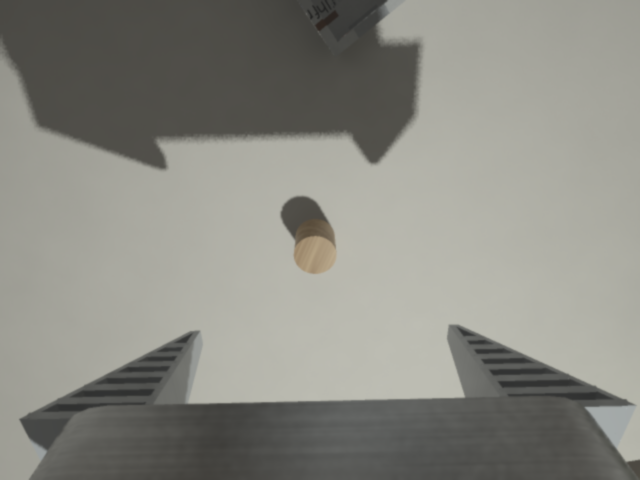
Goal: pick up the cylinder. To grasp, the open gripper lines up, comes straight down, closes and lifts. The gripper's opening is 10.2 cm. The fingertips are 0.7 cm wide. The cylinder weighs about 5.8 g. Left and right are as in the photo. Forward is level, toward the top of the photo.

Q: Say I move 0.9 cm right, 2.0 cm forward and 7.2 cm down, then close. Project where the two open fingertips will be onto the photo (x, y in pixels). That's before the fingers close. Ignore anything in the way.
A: (247, 223) and (430, 218)

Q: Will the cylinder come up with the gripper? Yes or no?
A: No

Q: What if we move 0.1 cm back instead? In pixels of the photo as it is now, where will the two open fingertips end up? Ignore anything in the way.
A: (202, 339) and (447, 334)

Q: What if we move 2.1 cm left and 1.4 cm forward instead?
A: (143, 309) and (398, 303)

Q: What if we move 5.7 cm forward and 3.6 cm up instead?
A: (140, 260) and (516, 250)
